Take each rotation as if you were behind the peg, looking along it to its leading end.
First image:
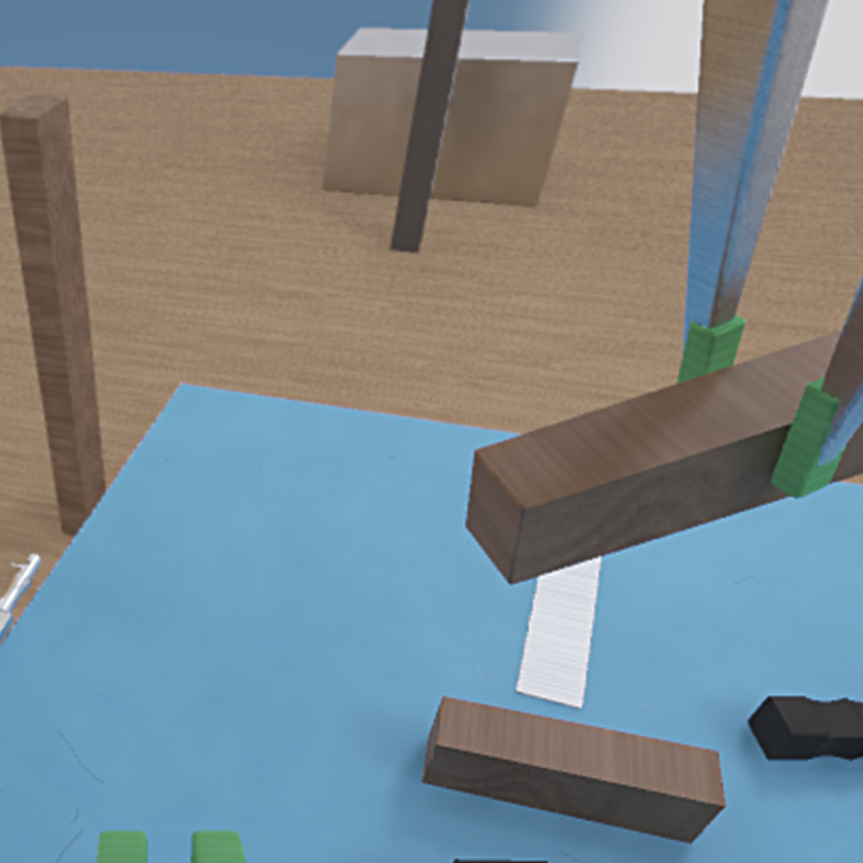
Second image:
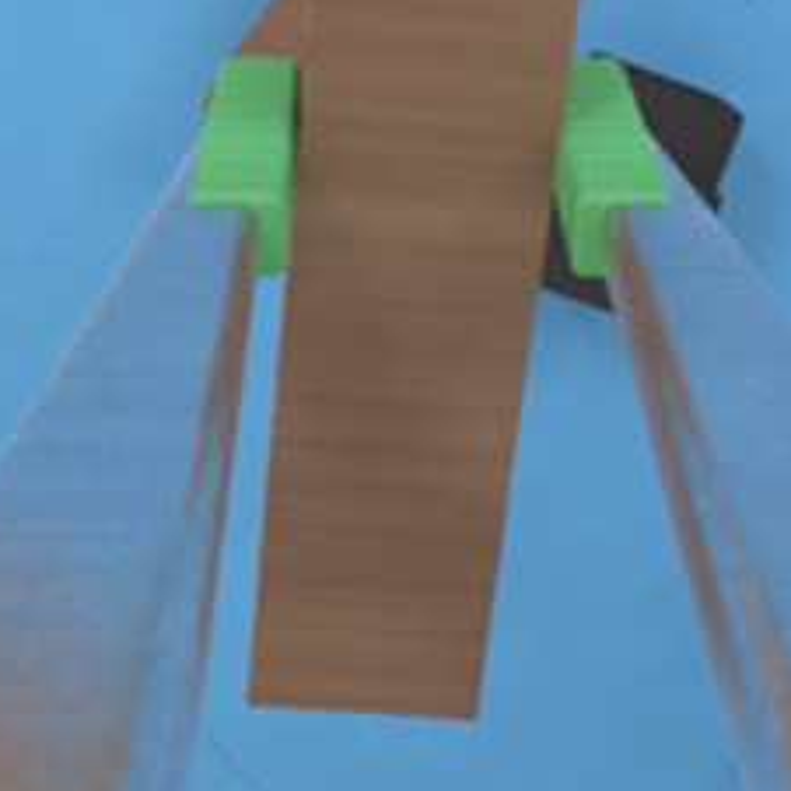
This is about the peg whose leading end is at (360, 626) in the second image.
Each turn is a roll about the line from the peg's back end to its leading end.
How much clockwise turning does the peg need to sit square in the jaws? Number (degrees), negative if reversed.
1
